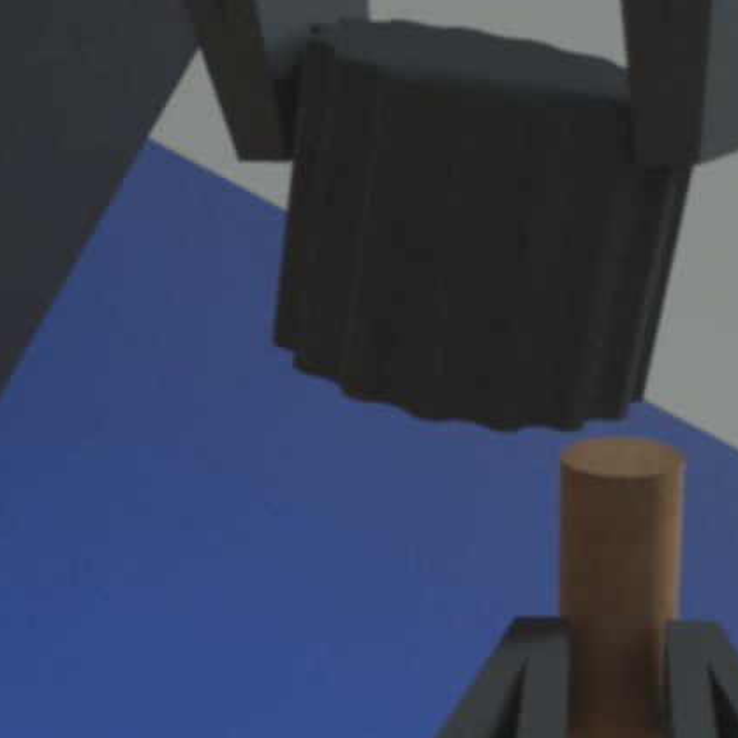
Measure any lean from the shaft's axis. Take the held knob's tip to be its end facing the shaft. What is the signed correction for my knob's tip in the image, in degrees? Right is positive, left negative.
9.5°
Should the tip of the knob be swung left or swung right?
It should be swung right.
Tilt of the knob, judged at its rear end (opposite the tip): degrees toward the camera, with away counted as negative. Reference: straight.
3.3°
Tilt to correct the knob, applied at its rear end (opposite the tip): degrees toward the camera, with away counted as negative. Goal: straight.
-3.3°
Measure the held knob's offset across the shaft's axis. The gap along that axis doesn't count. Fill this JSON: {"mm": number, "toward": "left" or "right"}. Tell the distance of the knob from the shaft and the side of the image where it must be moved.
{"mm": 9.5, "toward": "right"}
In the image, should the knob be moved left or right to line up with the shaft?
Right
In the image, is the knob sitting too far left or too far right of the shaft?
Left
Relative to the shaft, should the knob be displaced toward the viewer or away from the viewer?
Away from the viewer
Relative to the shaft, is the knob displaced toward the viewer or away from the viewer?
Toward the viewer
